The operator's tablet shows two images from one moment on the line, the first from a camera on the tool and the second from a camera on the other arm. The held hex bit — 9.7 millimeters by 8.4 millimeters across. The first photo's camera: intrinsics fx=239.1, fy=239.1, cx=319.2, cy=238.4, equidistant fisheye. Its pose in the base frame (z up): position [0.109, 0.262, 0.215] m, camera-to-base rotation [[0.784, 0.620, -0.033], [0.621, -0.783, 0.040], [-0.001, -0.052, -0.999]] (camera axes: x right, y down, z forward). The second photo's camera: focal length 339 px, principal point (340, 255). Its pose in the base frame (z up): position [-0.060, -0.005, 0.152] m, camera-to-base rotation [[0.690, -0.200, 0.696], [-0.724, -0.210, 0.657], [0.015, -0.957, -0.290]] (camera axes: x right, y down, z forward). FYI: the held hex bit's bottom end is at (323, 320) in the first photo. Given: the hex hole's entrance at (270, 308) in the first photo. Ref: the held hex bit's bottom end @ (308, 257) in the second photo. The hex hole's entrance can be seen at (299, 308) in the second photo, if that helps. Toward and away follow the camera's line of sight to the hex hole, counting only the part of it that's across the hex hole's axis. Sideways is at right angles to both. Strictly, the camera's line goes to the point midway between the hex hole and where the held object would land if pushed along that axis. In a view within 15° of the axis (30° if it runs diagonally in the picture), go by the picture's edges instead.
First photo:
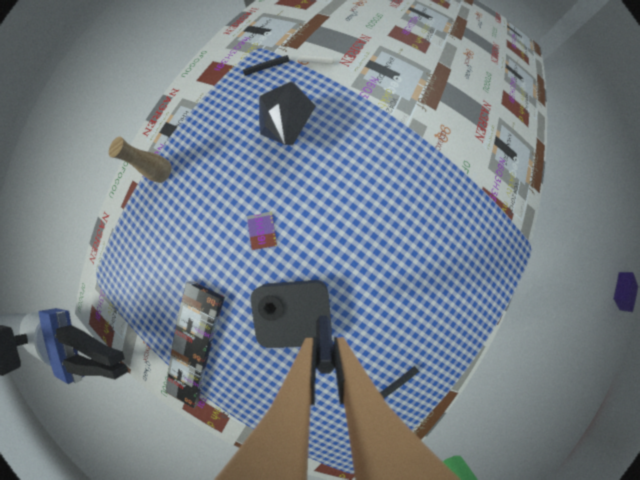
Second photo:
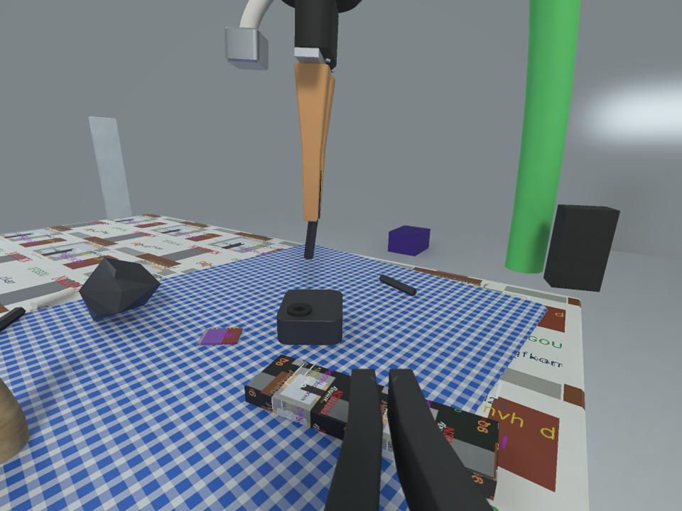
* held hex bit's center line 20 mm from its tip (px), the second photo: (311, 237)
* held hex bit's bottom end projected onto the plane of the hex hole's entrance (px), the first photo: (322, 309)
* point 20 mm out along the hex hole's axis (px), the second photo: (299, 286)
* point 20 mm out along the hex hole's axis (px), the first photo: (264, 314)

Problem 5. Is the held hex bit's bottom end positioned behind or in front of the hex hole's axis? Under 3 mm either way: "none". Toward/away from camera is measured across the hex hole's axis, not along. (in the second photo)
behind
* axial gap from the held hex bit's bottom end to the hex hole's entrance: 31.4 mm

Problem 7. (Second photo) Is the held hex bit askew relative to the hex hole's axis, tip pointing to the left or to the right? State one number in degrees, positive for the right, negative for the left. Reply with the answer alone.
-7.6

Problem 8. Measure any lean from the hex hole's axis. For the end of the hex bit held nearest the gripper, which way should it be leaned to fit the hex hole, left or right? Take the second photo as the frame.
left
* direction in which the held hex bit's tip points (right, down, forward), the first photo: [-0.01, -0.08, 1.00]
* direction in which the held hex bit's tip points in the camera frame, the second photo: [-0.15, 0.95, 0.29]
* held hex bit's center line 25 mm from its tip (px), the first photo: (324, 338)
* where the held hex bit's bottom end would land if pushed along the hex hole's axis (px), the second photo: (308, 288)

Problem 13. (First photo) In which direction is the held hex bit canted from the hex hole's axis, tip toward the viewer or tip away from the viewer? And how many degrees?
6.9 deg toward

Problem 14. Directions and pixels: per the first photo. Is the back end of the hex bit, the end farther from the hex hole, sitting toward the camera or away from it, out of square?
Away from it
